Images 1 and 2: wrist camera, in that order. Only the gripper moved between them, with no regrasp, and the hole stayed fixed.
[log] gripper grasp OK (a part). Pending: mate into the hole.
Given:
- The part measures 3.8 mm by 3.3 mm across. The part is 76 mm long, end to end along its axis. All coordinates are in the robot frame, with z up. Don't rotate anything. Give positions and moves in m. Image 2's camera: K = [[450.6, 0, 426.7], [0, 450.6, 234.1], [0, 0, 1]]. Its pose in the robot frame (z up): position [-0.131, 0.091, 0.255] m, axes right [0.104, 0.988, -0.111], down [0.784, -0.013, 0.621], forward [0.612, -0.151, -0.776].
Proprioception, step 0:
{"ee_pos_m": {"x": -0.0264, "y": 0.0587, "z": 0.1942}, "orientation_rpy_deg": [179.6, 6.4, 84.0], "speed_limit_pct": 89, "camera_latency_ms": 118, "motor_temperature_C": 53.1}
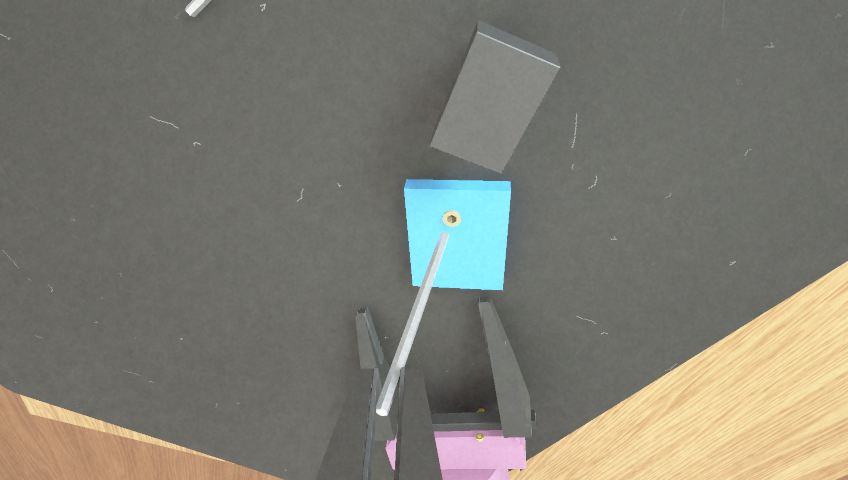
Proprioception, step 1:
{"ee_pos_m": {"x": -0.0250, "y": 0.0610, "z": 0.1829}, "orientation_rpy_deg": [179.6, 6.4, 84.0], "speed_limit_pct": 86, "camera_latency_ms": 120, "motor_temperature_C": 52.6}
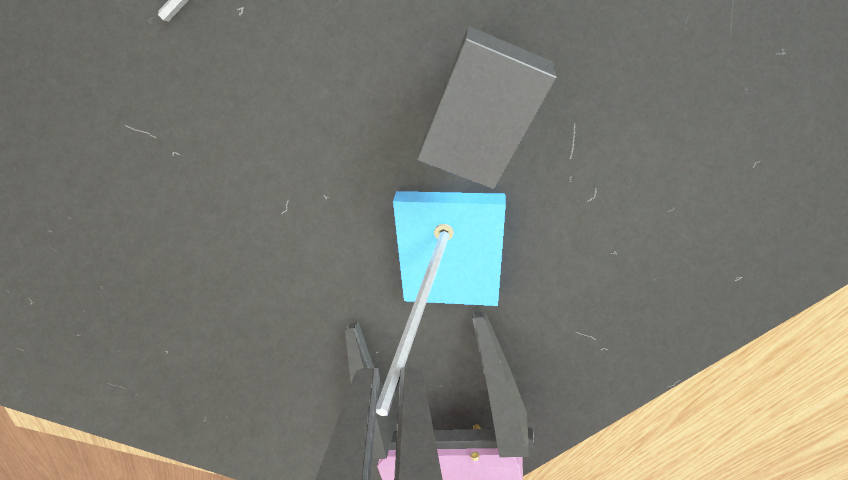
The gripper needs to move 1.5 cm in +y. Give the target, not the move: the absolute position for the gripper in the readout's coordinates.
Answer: {"x": -0.0250, "y": 0.0760, "z": 0.1829}
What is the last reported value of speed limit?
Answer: 86%
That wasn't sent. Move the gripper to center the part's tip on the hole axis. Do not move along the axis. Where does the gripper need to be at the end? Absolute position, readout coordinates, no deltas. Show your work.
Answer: Now at {"x": -0.0250, "y": 0.0610, "z": 0.1829}
Move by {"x": 0.0031, "y": -0.0011, "z": 0.0000}
x: -0.0250 + 0.0031 = -0.0219
y: 0.0610 - 0.0011 = 0.0599
z: 0.1829 + 0.0000 = 0.1829
=> {"x": -0.0219, "y": 0.0599, "z": 0.1829}
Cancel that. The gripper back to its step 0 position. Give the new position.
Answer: {"x": -0.0264, "y": 0.0587, "z": 0.1942}
